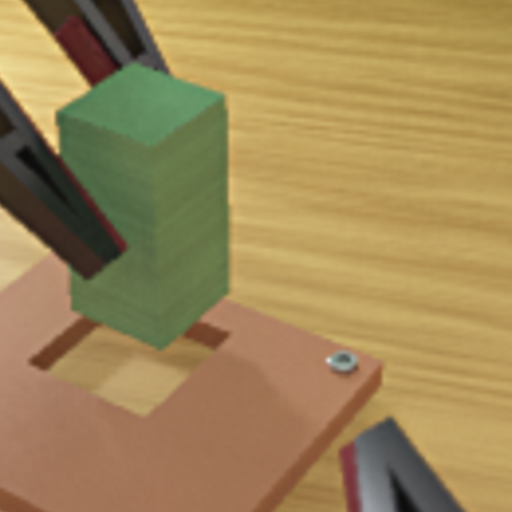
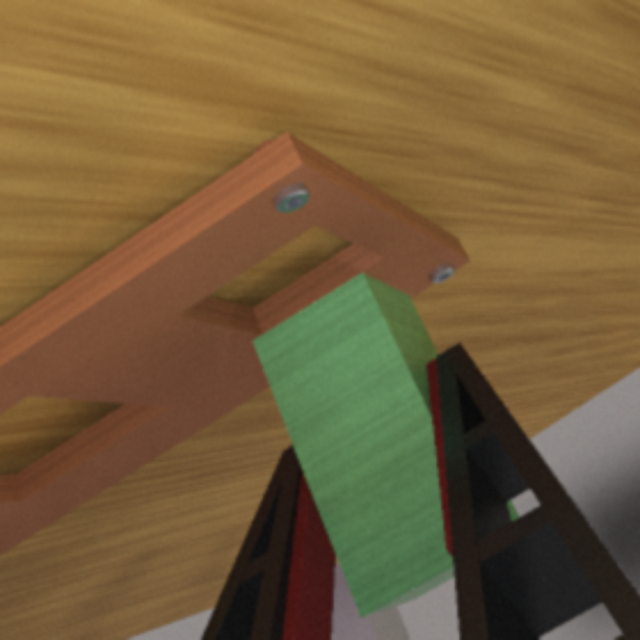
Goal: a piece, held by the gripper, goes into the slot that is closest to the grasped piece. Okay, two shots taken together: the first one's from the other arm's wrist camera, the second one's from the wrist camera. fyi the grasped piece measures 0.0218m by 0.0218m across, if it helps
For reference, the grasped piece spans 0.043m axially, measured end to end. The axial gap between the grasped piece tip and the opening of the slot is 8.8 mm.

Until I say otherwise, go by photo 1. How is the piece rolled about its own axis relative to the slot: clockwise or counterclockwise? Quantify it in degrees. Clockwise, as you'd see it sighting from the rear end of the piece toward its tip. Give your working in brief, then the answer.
Across its tip, its midline runs from [108, 281] to [197, 320]
Matched to the slot, that would run from [106, 282] to [198, 320]
So it's rolled about 2° clockwise
Answer: clockwise, 2°

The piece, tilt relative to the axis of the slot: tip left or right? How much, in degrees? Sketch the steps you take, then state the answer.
Tip at [151, 301]
30 mm back along its center line: [145, 167]
If it were straight, that would be at [145, 167]
The difference has a component of 0.0 px left
At about 5.51 px/mm, that's 0.0 / 5.51 = 0.0 mm
Its rear end leans asin(0.0 / 30) = 0° that way
Answer: 0°

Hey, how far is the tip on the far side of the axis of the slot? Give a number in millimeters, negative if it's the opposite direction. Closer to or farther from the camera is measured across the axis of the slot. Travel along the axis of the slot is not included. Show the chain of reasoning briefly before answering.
Photo 1: tip at [151, 301], slot at [130, 348]
Photo 2: tip at [334, 316], slot at [287, 285]
Let g be the gap along the axis, d the offset away from photo 1's camera, and s the offset to the right in photo 1
s ≈ 4.6 mm
In photo 1 it looks 8.5 mm out along the axis: 0.78 g + 0.62 d - 0.01 s = 8.5
In photo 2 it looks 8.2 mm out along the axis: 0.93 g - 0.32 d + 0.18 s = 8.2
Solving: g = 8.8 mm, d = 2.7 mm
Answer: +2.7
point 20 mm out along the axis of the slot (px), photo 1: [125, 262]
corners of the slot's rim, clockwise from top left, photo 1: [25, 362], [117, 286], [232, 333], [145, 417]
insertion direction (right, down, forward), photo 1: [0.02, 0.89, 0.45]
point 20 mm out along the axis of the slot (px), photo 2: [331, 390]
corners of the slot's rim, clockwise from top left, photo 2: [177, 316], [315, 225], [384, 257], [263, 335]
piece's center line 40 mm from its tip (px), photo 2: [439, 551]
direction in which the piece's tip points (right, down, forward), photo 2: [-0.42, -0.76, 0.49]
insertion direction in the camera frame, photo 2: [-0.42, -0.76, 0.49]
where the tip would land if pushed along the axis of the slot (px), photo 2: [314, 272]
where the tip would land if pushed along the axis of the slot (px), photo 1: [153, 337]
